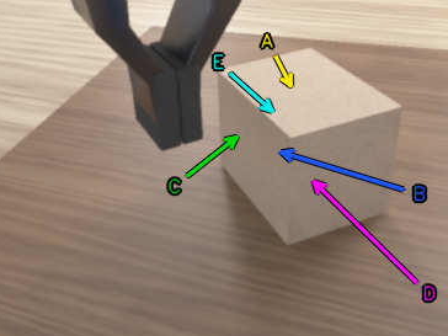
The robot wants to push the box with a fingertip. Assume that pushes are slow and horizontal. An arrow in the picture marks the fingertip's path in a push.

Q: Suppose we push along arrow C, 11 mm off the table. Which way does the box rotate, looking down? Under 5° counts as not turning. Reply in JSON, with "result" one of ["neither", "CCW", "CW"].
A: {"result": "CW"}
